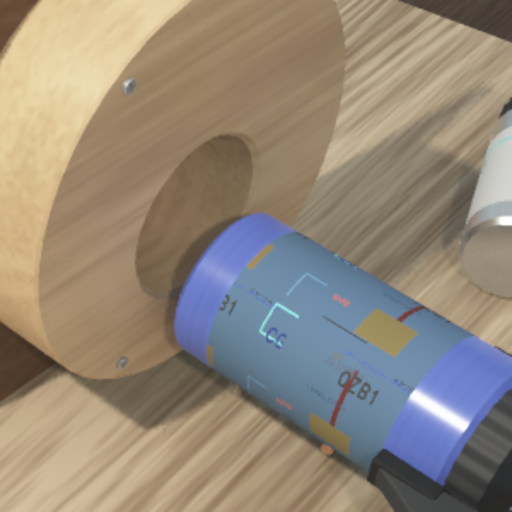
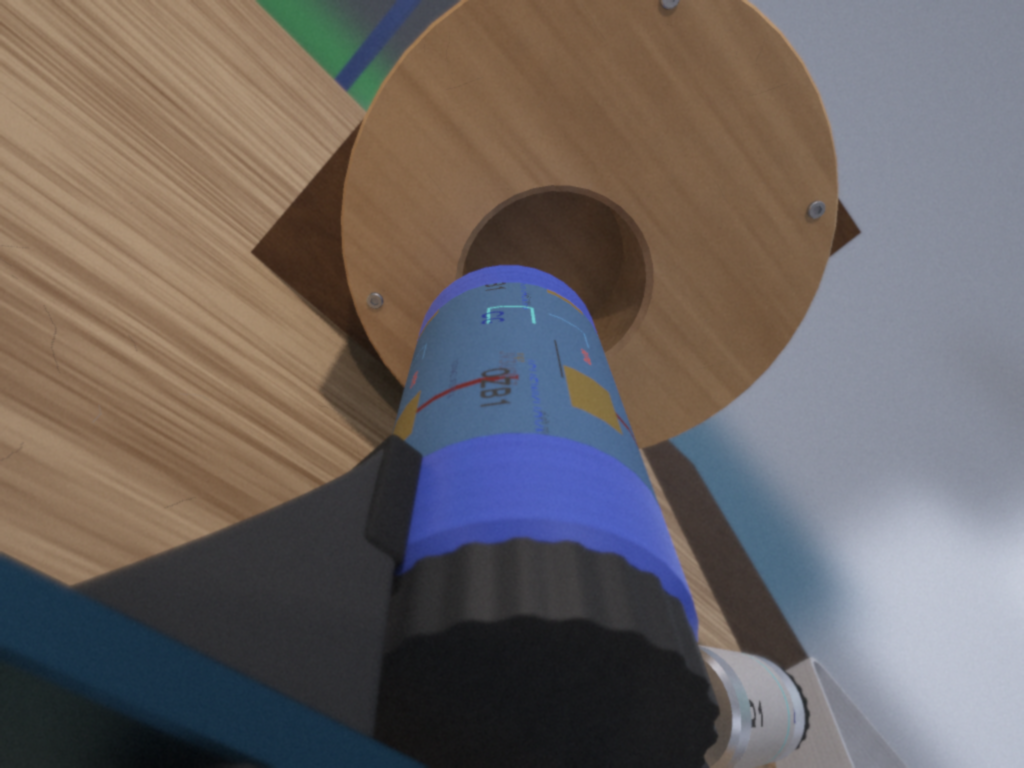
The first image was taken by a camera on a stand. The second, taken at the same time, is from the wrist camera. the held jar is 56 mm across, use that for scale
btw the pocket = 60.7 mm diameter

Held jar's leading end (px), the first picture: [222, 280]
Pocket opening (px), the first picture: [199, 217]
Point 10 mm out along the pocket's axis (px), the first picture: [221, 230]
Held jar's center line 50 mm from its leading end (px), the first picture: [337, 352]
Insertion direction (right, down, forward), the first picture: [-0.67, -0.50, 0.55]
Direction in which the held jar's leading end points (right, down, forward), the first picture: [-0.70, -0.51, 0.50]
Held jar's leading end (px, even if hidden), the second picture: [507, 348]
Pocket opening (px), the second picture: [554, 289]
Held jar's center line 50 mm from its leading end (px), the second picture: [511, 440]
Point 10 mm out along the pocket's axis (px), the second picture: [557, 298]
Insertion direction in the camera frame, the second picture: [-0.02, -0.45, 0.89]
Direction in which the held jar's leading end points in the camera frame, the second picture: [-0.01, -0.50, 0.86]
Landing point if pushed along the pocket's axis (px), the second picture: [506, 333]
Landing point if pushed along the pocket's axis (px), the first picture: [196, 264]

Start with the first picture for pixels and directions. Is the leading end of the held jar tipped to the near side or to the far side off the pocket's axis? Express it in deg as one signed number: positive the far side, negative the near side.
-3

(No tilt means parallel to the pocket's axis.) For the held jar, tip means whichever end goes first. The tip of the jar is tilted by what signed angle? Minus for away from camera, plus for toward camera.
+3°

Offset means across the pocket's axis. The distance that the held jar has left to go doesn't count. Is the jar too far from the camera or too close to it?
Too far from the camera, by 16.5 mm.
